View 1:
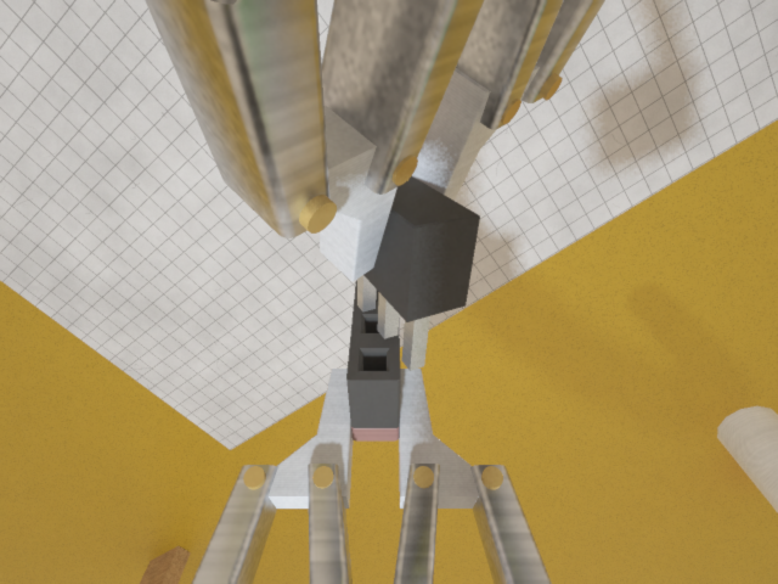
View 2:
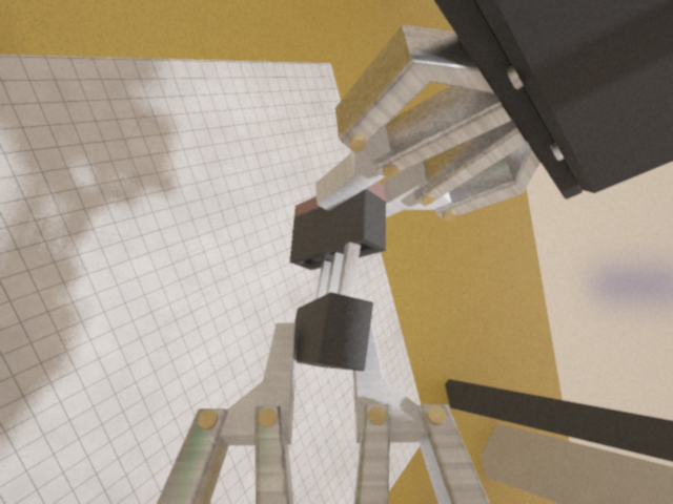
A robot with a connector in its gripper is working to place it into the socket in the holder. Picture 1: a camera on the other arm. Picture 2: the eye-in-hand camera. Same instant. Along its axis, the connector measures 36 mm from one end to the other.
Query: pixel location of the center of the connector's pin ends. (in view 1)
x=387, y=332

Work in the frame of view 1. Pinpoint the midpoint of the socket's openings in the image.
x=375, y=323

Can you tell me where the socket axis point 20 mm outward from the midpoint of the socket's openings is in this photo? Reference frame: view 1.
x=373, y=256

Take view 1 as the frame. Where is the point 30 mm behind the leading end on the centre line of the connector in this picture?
x=393, y=214

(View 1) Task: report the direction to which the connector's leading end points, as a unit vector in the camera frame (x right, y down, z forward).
[-0.04, 0.85, 0.53]

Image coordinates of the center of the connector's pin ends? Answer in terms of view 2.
x=339, y=255

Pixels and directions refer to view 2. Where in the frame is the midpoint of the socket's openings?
x=334, y=256

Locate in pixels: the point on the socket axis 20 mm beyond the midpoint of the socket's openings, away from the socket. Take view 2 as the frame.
x=331, y=313

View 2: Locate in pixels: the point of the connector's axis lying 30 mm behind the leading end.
x=323, y=346

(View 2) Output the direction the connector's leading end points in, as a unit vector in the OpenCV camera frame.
[0.16, -0.93, 0.32]

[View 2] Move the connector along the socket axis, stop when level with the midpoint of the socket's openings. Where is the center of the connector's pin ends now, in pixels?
x=339, y=250

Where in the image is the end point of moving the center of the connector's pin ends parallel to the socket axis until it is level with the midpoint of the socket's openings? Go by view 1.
x=387, y=337

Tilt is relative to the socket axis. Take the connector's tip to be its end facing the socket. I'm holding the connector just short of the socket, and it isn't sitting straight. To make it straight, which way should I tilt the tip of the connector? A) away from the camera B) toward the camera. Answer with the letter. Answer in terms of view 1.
A

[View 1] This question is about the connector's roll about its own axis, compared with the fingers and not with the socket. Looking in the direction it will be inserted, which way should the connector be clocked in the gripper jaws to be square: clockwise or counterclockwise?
Counterclockwise

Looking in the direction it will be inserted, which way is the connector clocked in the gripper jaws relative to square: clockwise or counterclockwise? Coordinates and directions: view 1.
Clockwise

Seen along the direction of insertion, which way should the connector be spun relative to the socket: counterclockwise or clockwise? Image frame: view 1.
It should be spun clockwise.

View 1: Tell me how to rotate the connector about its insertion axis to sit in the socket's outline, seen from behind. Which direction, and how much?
Clockwise, 27 degrees

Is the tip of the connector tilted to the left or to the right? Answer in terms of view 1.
The tip is tilted to the left.

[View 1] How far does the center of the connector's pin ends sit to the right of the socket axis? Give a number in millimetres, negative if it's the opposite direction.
3

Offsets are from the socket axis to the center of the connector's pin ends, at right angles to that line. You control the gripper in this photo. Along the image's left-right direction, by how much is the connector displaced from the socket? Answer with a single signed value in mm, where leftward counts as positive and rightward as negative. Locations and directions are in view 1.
-3 mm

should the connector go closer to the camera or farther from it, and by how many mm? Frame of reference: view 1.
farther from the camera, 5 mm

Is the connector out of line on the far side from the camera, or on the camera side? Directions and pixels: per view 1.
On the camera side, 5 mm.

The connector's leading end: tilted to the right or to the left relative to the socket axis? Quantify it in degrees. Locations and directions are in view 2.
right, 6 degrees

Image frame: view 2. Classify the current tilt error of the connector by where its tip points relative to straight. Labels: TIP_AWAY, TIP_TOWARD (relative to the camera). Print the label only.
TIP_TOWARD

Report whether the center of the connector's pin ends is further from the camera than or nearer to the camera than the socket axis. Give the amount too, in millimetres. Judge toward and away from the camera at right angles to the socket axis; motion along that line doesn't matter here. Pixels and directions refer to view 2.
nearer, 6 mm

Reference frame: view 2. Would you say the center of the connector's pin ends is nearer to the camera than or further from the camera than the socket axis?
nearer

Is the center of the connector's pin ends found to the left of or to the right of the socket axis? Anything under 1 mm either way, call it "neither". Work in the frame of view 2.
right
